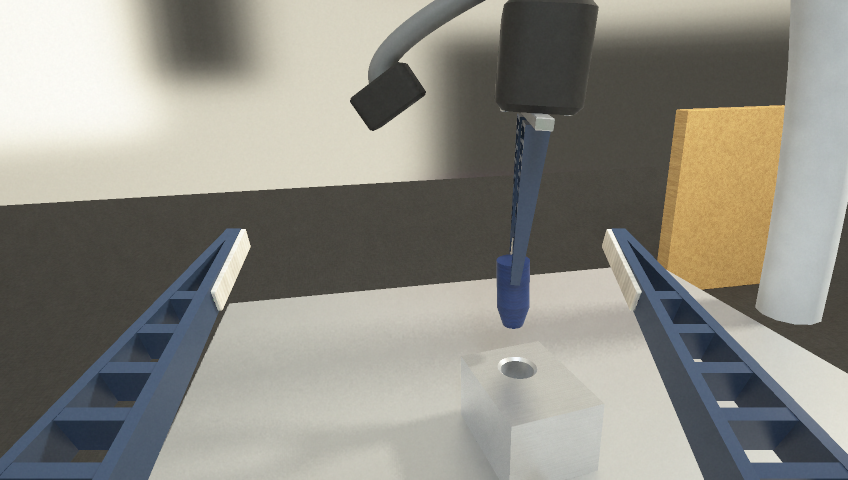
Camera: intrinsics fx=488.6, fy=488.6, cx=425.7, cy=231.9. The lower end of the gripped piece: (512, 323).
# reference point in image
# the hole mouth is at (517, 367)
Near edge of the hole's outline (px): (517, 376)
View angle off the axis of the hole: 57°
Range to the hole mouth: 34.1 cm
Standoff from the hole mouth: 23 mm
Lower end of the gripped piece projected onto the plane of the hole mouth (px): (511, 353)
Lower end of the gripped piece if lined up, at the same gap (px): (518, 336)
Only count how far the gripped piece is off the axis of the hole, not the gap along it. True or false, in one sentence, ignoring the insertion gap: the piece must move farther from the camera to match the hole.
False, it must not move farther from the camera.
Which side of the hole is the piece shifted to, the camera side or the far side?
The far side, 17 mm.
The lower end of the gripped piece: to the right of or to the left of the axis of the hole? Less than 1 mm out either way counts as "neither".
Left
